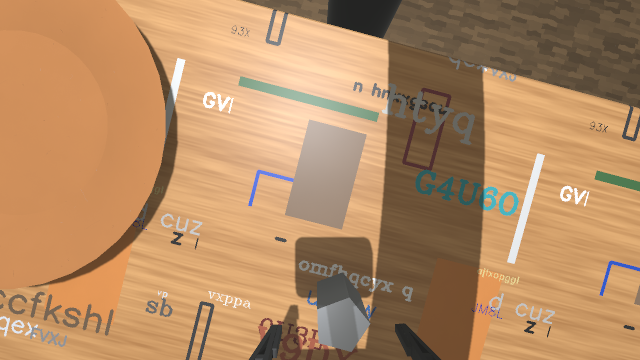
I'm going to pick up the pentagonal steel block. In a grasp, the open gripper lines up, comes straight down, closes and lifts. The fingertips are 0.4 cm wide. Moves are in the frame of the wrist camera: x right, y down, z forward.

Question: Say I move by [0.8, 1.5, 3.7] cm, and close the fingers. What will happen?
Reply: It's held firmly, and lifts cleanly.

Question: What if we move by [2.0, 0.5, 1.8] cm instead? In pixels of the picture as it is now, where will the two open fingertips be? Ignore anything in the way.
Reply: [320, 320] and [420, 319]

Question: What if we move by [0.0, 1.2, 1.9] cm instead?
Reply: [286, 331] and [385, 330]
